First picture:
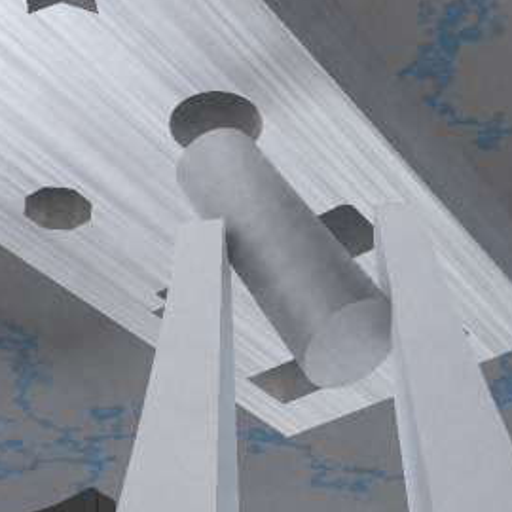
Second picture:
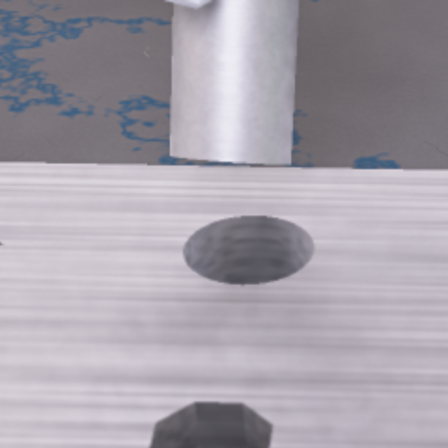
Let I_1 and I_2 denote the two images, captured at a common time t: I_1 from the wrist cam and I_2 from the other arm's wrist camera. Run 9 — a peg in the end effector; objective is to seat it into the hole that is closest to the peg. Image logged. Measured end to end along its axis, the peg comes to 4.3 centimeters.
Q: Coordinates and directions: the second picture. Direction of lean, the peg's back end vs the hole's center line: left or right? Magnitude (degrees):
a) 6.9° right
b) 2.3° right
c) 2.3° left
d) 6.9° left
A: a

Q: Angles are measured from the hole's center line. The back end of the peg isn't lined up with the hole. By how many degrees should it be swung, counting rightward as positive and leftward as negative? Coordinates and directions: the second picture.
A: -6.9°

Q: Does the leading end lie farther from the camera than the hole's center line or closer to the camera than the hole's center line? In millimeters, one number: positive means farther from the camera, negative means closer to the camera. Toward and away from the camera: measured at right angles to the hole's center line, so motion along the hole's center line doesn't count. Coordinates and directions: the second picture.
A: 1.4

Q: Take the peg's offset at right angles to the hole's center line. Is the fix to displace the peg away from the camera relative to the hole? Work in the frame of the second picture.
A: No

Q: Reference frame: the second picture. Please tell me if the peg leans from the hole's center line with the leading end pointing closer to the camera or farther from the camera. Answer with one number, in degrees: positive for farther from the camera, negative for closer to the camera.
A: -25.6

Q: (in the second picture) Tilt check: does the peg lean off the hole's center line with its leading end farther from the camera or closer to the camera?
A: closer
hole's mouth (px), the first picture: (216,125)
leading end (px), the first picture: (216,165)
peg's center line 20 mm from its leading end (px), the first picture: (271,237)
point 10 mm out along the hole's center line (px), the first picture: (216,169)
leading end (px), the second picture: (230,159)
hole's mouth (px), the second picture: (248,248)
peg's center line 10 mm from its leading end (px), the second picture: (234,69)
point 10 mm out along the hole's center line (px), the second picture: (243,173)
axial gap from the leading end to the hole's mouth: 11.1 mm
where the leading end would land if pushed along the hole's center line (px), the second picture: (237,243)
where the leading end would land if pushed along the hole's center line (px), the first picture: (216,117)
